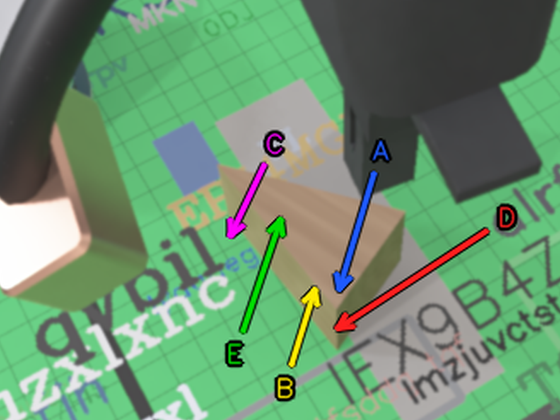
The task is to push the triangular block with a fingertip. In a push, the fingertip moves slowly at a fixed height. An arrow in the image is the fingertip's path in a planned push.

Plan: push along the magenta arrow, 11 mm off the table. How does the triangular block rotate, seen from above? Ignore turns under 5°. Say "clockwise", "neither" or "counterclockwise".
counterclockwise
